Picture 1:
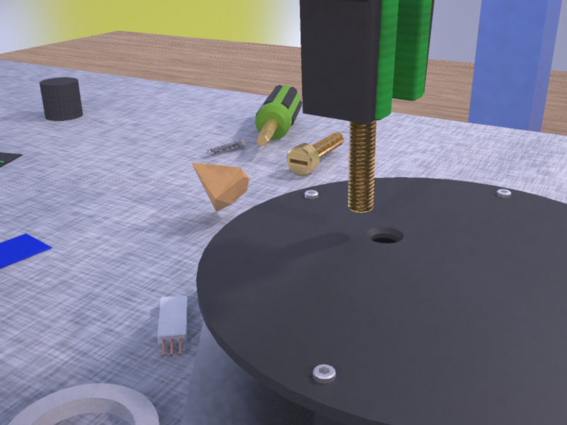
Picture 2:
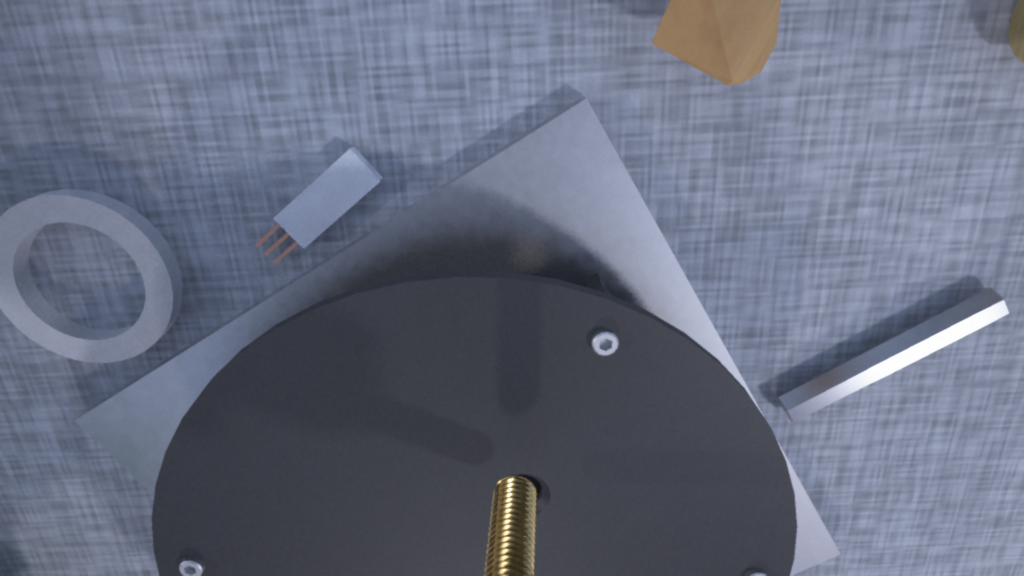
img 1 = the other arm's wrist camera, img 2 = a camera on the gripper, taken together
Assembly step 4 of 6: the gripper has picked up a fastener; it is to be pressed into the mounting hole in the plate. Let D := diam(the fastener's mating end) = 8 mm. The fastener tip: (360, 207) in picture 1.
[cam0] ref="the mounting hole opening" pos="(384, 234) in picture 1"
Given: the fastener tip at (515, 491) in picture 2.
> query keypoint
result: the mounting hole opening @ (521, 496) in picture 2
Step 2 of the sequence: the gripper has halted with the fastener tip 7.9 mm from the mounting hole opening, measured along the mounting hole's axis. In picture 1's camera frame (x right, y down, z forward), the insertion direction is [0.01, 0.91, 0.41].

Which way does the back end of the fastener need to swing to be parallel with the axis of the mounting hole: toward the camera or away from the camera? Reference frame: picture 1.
Away
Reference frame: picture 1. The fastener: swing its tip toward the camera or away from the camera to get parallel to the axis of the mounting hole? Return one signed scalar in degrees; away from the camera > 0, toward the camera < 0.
-4
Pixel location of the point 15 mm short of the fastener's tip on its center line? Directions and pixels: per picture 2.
(510, 554)
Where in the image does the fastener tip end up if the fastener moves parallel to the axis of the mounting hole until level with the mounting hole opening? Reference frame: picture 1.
(359, 230)
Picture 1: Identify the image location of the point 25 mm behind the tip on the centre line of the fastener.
(362, 131)
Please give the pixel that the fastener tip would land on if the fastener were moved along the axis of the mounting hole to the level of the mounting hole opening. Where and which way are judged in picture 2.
(514, 464)
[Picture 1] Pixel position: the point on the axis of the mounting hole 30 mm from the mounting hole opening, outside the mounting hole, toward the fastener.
(390, 142)
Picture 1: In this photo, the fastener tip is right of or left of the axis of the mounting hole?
Left
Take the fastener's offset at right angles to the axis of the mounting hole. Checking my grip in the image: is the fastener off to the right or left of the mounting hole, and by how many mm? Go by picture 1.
Left, 7.9 mm
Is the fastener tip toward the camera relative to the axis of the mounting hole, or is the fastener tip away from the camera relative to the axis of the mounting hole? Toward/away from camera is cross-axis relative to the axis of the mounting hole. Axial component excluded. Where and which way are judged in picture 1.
Away
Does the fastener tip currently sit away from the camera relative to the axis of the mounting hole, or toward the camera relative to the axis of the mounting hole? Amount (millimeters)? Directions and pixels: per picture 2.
Toward, 8.0 mm
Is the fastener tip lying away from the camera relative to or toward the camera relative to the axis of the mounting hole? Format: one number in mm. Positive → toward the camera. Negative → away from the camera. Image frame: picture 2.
8.0
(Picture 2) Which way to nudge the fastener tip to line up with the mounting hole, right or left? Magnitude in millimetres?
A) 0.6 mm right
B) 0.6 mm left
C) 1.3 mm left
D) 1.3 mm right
D
